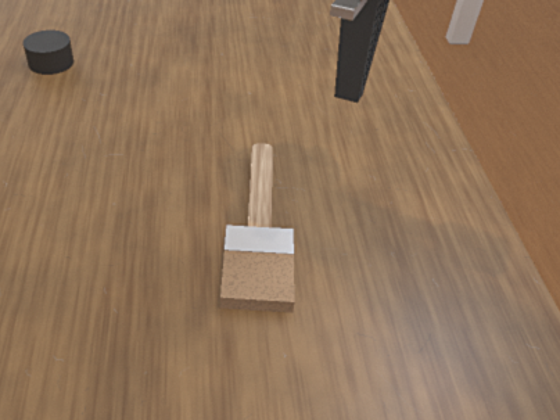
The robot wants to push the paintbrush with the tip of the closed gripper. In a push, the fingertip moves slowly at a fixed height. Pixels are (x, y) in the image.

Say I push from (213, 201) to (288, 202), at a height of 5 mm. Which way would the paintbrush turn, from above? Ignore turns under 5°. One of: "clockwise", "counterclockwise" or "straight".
clockwise

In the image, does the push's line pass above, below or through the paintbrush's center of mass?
Above it

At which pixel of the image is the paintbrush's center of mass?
(259, 234)

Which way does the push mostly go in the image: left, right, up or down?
right
